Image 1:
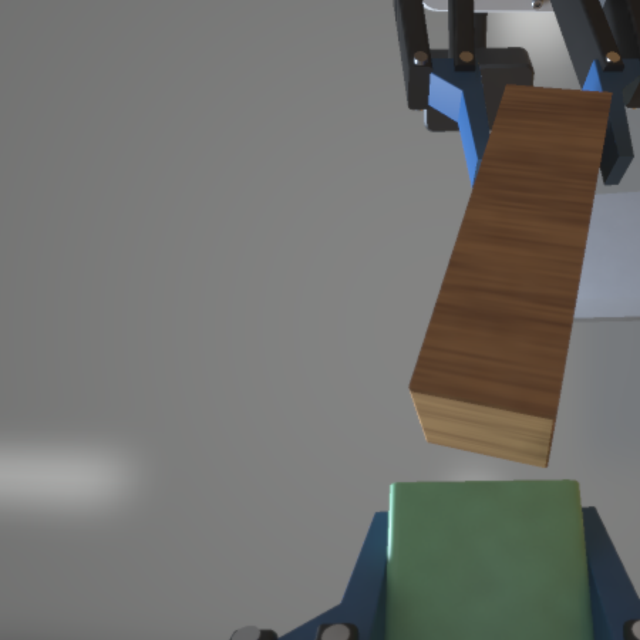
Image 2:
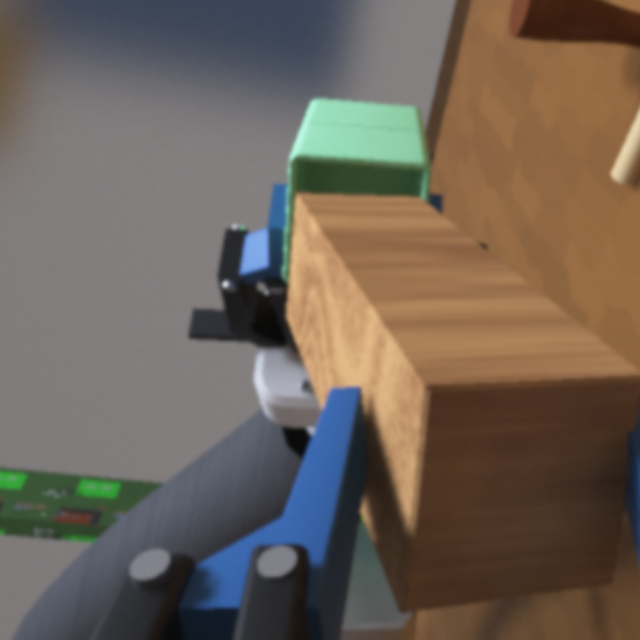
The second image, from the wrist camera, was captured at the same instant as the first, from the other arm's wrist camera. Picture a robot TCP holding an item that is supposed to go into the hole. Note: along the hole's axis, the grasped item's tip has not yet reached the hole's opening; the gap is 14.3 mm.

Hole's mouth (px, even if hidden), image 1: (485, 494)
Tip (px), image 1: (482, 432)
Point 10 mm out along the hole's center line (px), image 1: (484, 452)
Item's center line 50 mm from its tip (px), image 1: (521, 271)
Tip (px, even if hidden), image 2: (353, 255)
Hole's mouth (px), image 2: (356, 225)
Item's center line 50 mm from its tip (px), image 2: (405, 326)
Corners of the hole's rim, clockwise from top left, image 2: (297, 161), (424, 171), (412, 285), (291, 277)
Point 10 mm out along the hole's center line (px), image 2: (355, 238)
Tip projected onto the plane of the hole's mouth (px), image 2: (355, 234)
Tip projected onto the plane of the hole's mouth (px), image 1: (484, 493)
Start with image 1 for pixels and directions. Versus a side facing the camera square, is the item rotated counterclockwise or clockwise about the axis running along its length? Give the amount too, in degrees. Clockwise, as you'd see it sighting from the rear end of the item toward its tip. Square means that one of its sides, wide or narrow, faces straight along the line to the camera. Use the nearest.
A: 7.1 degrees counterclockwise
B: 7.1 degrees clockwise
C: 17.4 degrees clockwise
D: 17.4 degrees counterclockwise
B
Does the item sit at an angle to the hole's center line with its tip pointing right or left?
Left
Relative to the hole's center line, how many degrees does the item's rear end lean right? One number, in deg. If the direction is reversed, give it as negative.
14.2
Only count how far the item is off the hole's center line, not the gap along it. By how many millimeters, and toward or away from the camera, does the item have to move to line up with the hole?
3.0 mm away from the camera.
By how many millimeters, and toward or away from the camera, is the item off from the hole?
3.0 mm toward the camera.
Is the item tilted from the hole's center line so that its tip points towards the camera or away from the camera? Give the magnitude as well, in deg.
Towards, 7.0 degrees
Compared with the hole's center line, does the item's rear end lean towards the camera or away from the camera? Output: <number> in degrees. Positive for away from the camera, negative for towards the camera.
7.0
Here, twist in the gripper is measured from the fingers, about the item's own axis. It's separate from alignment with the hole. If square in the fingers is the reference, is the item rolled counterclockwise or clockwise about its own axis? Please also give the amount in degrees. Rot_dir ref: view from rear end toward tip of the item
Clockwise, 9.6 degrees
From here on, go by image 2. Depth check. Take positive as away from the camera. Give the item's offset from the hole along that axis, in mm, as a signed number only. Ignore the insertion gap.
+3.0
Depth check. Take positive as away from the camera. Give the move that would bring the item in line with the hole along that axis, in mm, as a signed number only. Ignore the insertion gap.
-3.0
